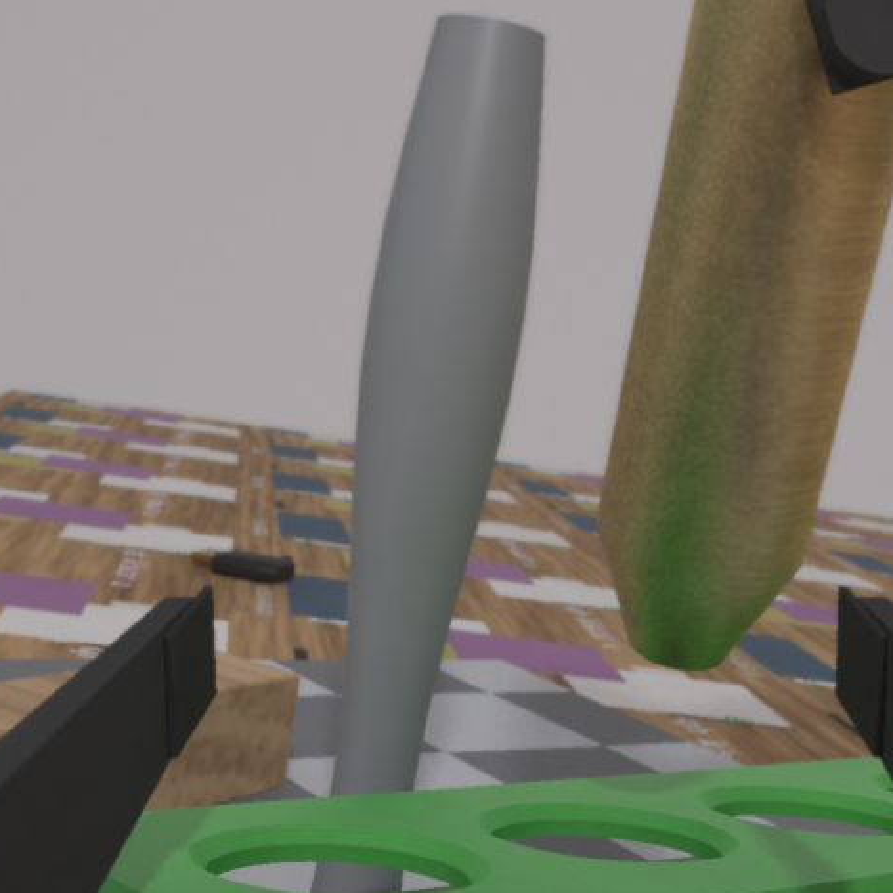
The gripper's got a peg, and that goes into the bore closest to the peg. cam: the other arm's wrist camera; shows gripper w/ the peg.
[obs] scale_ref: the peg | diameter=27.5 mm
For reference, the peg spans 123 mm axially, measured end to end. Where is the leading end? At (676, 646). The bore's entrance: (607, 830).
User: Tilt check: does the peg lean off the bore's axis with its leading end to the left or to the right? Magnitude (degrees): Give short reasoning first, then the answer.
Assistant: Leading end at (676, 646)
50 mm back along its center line: (753, 288)
If it were straight, that would be at (706, 274)
The difference has a component of 44.2 px to the right
At about 7.84 px/mm, that's 44.2 / 7.84 = 5.6 mm
Its tail end leans asin(5.6 / 50) = 6° that way, so its leading end points to the left
=> 6 degrees left
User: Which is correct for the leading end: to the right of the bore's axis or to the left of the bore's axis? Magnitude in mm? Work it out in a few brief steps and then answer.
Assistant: Leading end at (676, 646), bore at (607, 830)
Gap along the axis ≈ 25.1 mm
Pushed straight in, it lands at (661, 833)
Its miss has a component of 54.3 px to the right
Scale that way ≈ 7.52 px/mm
Offset = 54.3 / 7.52 = 7.2 mm
=> 7.2 mm right
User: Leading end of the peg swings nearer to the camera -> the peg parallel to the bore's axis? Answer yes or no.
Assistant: Yes
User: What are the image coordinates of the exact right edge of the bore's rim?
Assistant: (723, 841)
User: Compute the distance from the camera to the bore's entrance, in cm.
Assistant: 22.4 cm
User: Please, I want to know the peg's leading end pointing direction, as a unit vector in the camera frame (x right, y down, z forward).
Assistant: [-0.16, 0.92, 0.37]
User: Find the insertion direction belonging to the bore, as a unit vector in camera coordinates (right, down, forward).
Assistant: [-0.08, 1.00, -0.01]
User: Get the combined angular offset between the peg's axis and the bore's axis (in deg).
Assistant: 23
